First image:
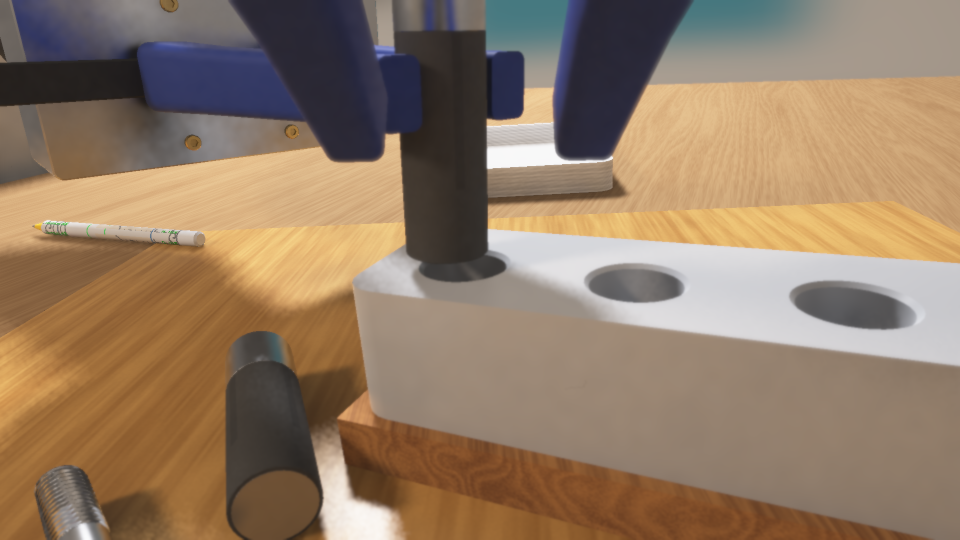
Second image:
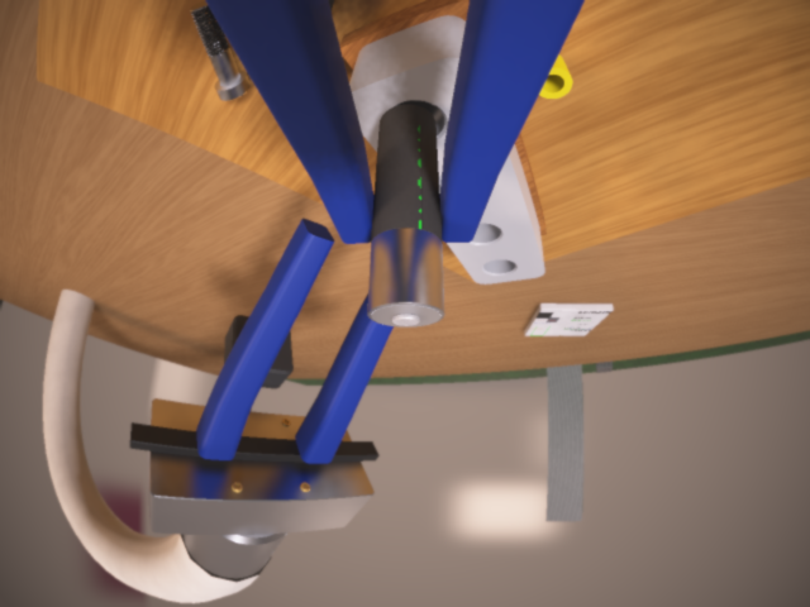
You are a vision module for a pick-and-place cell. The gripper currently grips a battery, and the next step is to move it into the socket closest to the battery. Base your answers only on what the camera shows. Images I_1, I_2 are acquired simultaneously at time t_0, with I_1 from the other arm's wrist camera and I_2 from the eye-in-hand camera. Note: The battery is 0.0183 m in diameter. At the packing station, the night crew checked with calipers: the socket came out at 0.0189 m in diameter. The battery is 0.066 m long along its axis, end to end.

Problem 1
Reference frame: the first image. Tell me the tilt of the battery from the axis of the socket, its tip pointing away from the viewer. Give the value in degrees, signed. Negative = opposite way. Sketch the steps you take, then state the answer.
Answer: Tip at [447, 251]
30 mm back along its center line: [442, 113]
If it were straight, that would be at [435, 114]
The difference has a component of 0.3 px away from the viewer
At about 0.62 px/mm, that's 0.3 / 0.62 = 0.5 mm
Its rear end leans asin(0.5 / 30) = 1° that way, so its tip points toward the viewer
Answer: -1
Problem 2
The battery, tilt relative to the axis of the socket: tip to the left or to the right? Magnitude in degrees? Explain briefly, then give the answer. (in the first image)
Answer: Tip at [447, 251]
30 mm back along its center line: [442, 113]
If it were straight, that would be at [435, 114]
The difference has a component of 7.3 px to the right
At about 4.85 px/mm, that's 7.3 / 4.85 = 1.5 mm
Its rear end leans asin(1.5 / 30) = 3° that way, so its tip points to the left
Answer: 3 deg left
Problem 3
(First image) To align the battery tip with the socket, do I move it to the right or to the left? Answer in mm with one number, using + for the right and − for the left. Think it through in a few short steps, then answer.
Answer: Tip at [447, 251], socket at [464, 264]
Gap along the axis ≈ 3.4 mm
Pushed straight in, it lands at [448, 265]
Its miss has a component of 16.1 px to the left
Scale that way ≈ 4.44 px/mm
Offset = 16.1 / 4.44 = 3.6 mm
Answer: +3.6
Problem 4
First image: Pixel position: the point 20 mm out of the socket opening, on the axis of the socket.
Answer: [457, 177]
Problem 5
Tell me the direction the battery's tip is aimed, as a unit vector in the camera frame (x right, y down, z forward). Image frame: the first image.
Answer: [0.01, 0.94, 0.35]
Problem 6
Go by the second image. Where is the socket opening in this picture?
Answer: [416, 123]
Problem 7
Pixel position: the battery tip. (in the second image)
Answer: [407, 124]
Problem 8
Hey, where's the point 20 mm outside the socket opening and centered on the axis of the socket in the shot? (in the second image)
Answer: [413, 166]
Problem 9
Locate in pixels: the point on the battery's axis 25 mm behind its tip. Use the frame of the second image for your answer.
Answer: [407, 182]
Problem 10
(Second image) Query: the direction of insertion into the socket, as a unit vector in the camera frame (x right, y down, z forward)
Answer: [0.05, -0.93, 0.35]
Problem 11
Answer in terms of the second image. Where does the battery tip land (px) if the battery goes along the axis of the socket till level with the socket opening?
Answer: [408, 118]
